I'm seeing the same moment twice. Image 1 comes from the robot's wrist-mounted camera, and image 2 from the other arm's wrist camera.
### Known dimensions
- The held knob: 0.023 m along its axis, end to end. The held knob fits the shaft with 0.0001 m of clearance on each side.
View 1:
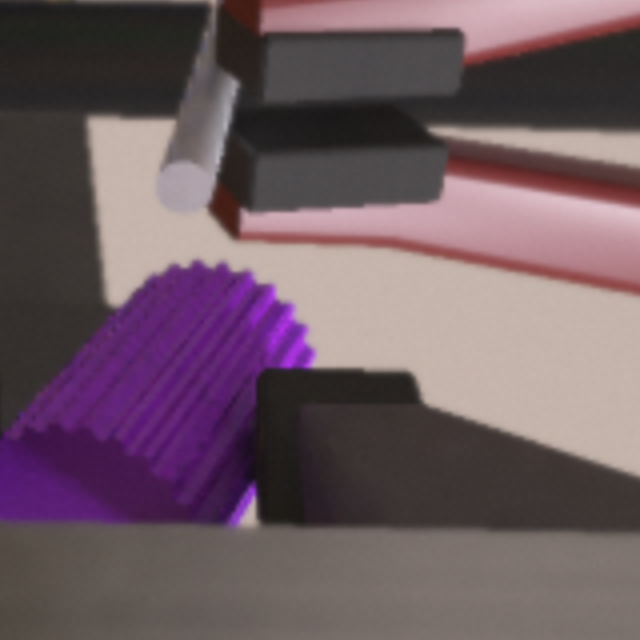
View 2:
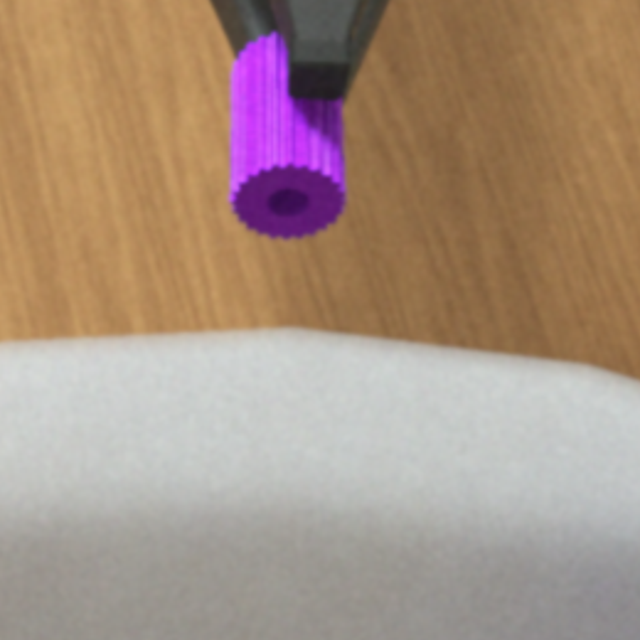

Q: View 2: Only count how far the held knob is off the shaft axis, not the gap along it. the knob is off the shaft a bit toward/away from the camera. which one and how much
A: toward, 5.6 mm
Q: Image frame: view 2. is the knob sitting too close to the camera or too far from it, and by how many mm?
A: too close to the camera, 5.6 mm
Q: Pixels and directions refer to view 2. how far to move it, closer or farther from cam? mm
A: farther, 5.6 mm
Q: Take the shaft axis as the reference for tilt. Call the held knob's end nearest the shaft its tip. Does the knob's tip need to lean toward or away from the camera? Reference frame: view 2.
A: It needs to lean away from the camera.
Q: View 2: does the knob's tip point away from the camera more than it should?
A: no
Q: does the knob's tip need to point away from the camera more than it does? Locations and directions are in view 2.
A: yes
